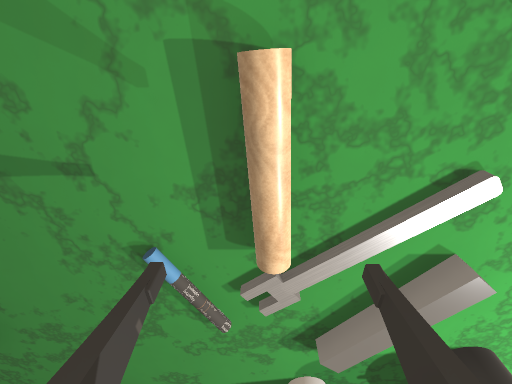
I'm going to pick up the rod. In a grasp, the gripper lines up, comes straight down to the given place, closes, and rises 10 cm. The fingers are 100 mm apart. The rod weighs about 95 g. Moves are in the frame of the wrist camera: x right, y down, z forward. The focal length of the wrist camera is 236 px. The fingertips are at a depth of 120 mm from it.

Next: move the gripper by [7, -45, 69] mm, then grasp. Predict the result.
It's held firmly, and lifts cleanly.

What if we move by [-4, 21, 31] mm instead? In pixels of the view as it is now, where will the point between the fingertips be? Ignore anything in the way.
[255, 286]

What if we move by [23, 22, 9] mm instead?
[304, 305]

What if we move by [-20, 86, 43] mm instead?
[231, 373]

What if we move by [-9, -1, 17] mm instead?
[246, 257]
